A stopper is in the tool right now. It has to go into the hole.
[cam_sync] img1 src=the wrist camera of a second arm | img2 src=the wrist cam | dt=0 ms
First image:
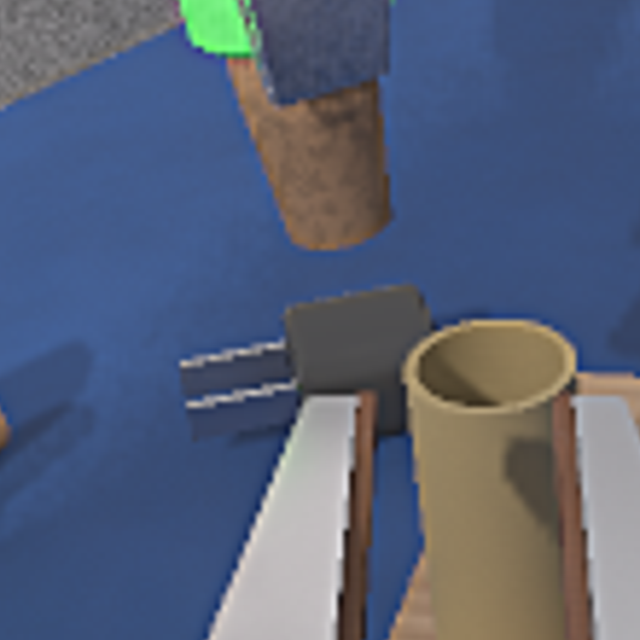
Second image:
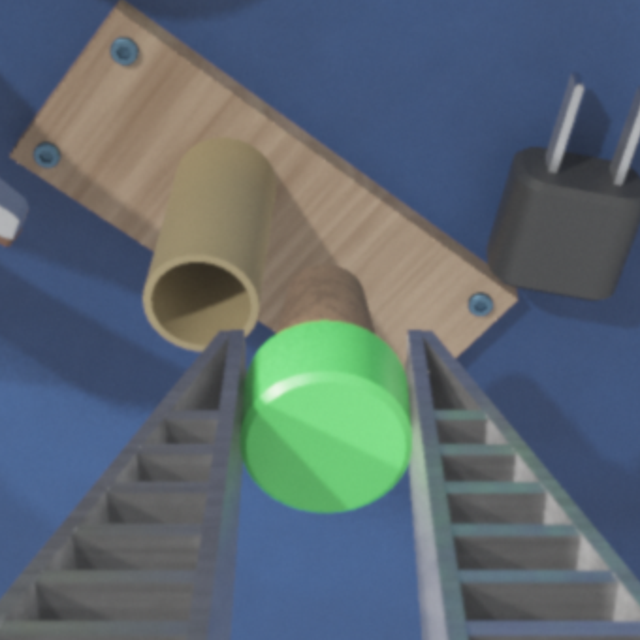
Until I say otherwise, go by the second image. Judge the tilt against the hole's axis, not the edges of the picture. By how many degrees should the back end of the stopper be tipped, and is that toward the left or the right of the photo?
2°, toward the left.
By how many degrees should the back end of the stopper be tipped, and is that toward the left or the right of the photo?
2°, toward the left.
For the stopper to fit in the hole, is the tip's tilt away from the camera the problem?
Yes
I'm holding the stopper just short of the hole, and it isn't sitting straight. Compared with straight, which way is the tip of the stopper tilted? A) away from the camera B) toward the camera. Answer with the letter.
A
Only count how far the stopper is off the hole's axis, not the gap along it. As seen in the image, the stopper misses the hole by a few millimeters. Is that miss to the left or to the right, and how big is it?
To the right, 20 mm
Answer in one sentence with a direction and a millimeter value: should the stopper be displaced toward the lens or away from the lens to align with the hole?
It should be displaced 12 mm away from the lens.
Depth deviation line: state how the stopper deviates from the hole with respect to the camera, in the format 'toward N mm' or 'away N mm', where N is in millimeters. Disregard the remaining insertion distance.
toward 12 mm
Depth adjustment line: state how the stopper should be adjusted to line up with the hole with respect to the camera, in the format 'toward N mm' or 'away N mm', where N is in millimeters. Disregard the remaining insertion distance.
away 12 mm
